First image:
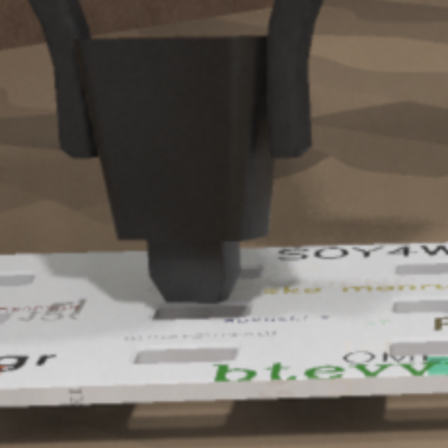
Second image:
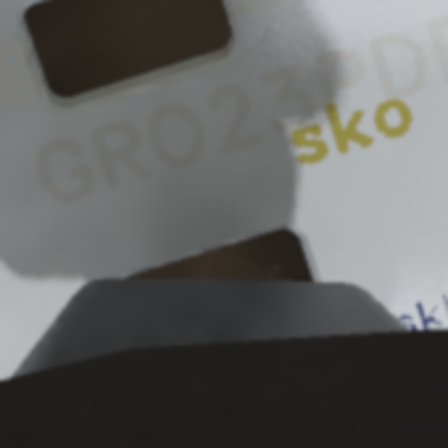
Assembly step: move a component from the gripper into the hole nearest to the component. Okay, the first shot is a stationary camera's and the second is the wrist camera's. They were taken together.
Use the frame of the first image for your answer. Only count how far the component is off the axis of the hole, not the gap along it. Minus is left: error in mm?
-0.7 mm
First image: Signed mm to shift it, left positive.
-0.7 mm
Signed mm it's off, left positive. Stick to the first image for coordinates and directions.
0.7 mm
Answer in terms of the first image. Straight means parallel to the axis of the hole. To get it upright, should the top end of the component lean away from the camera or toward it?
toward
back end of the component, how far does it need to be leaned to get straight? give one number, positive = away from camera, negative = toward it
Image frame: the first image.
-8°
